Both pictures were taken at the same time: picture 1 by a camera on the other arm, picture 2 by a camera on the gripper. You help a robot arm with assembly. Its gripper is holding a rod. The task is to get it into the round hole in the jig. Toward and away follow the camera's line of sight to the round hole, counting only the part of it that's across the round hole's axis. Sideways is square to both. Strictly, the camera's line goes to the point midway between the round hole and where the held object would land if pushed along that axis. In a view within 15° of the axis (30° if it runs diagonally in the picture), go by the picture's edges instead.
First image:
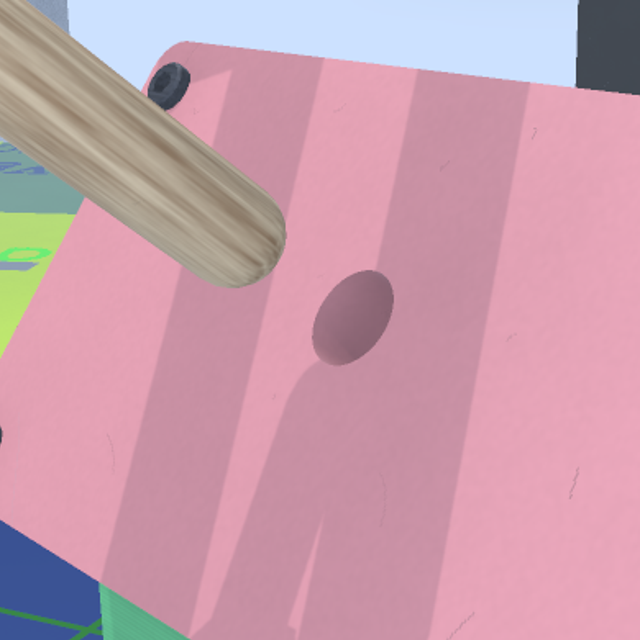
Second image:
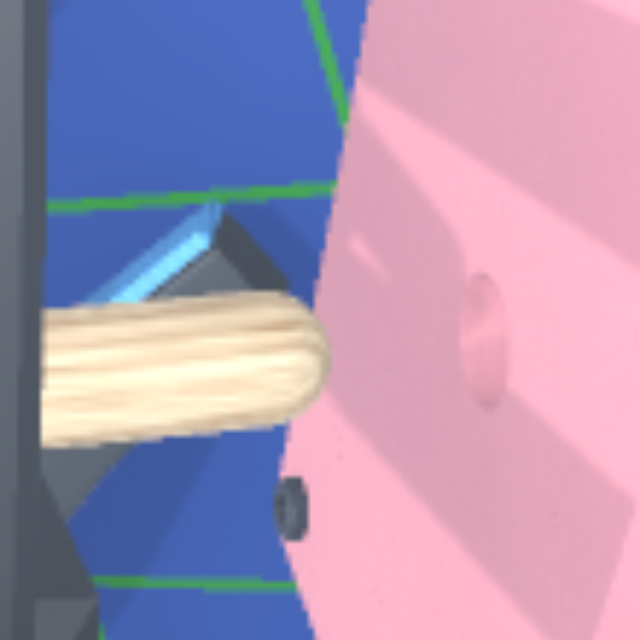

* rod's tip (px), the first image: (266, 259)
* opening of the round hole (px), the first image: (352, 317)
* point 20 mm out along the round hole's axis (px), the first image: (177, 199)
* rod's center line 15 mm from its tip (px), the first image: (128, 156)
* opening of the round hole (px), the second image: (484, 341)
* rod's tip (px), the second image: (326, 352)
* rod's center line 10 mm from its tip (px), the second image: (168, 367)
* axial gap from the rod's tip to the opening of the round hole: 10.3 mm
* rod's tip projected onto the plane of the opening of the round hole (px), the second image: (484, 341)
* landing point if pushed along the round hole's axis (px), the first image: (352, 317)
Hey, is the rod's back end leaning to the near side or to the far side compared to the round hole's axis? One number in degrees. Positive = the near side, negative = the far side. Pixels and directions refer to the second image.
+1
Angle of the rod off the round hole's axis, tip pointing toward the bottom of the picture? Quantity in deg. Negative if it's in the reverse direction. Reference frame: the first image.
+2
